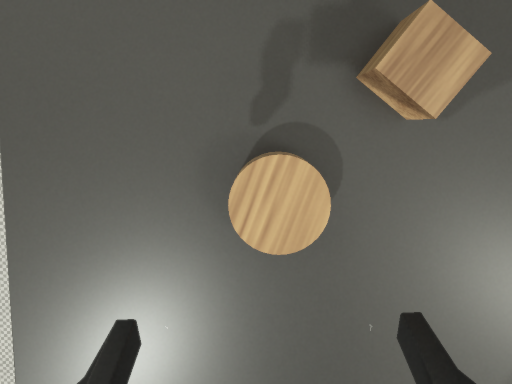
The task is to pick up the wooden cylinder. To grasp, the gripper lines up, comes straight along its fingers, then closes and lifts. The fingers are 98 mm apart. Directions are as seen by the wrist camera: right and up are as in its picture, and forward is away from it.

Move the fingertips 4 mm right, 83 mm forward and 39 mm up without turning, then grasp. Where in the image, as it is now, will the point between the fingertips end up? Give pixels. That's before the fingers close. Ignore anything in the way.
[271, 212]

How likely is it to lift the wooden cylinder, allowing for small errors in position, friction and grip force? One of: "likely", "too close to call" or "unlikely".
too close to call

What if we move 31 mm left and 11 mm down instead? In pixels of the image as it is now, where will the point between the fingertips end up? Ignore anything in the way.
[186, 358]

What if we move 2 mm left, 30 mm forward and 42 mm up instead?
[261, 214]
